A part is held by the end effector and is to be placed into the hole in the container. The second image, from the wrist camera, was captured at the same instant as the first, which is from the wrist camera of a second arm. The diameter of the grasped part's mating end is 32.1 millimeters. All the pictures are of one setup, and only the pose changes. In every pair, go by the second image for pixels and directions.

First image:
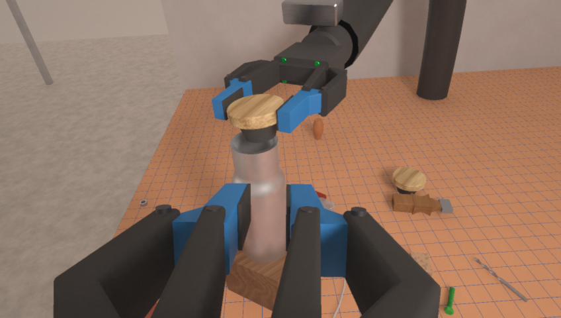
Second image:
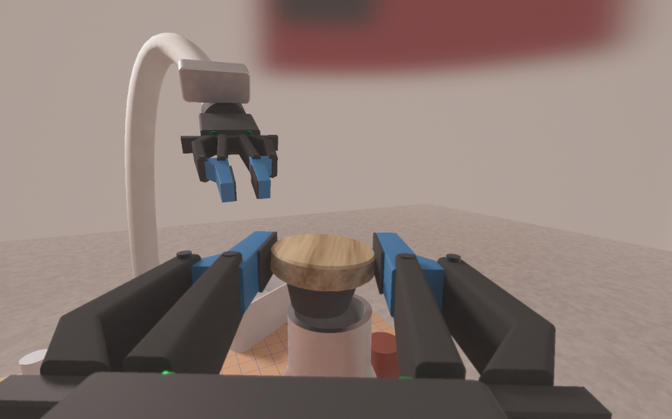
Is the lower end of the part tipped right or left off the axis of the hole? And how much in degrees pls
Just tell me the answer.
4° left
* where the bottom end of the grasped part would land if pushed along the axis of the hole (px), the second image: (320,312)

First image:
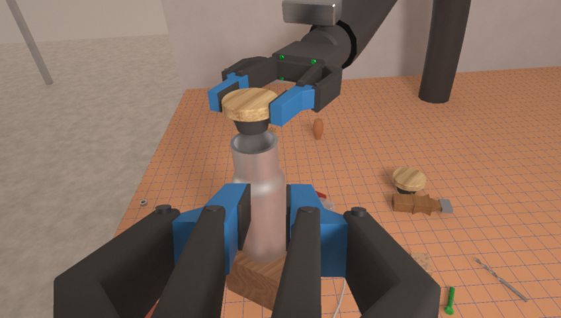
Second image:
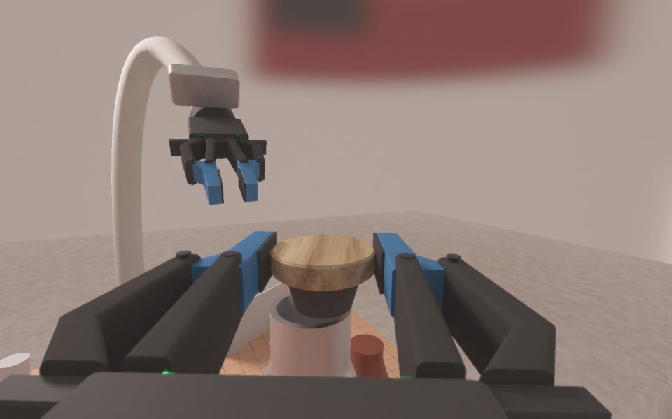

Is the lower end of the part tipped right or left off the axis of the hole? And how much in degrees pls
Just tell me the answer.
1° right
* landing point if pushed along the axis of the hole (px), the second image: (323,316)

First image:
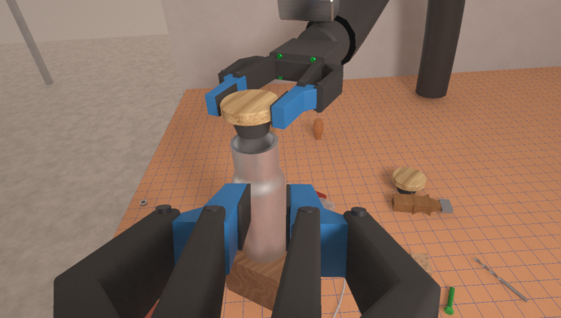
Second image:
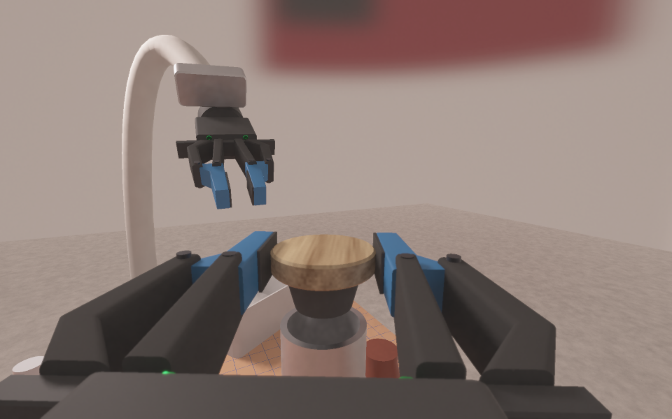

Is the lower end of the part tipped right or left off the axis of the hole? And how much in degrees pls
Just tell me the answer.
0°
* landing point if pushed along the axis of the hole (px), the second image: (323,322)

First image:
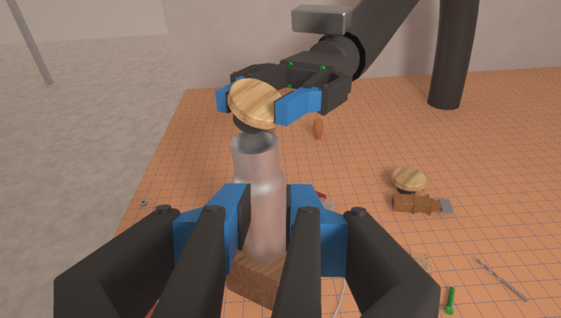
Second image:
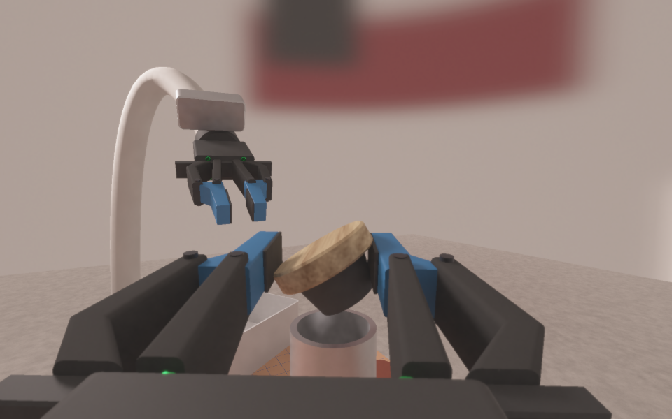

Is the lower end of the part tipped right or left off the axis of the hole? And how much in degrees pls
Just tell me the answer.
30° right
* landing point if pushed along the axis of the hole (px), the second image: (347,328)

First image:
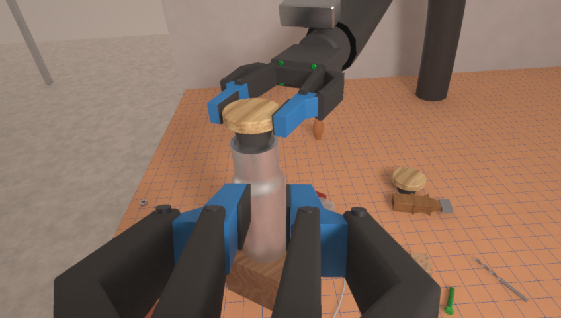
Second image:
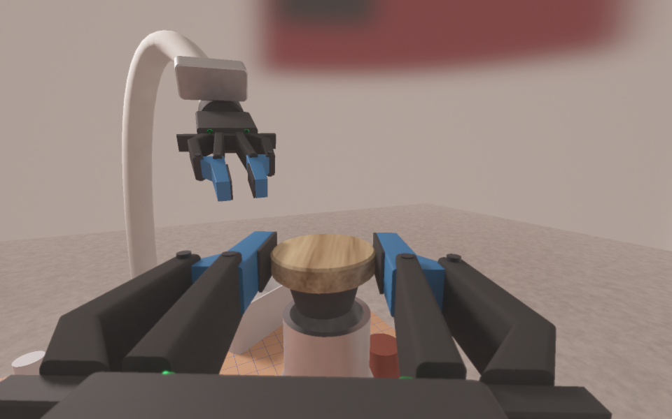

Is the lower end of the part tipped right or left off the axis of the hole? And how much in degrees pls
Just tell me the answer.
1° right
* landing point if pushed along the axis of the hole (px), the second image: (324,308)

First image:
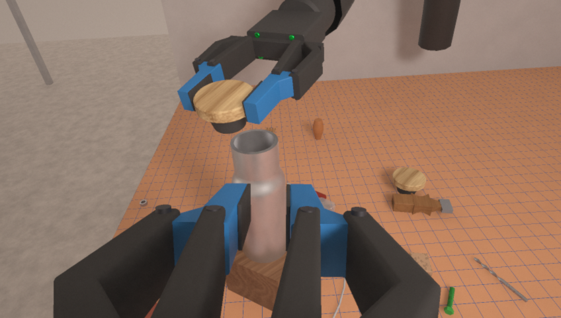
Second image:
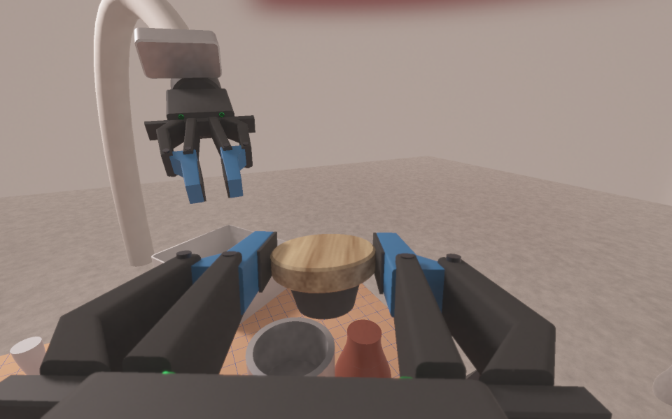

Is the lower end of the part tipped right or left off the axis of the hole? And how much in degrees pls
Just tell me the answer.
2° right
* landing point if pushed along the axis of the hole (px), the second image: (326,333)
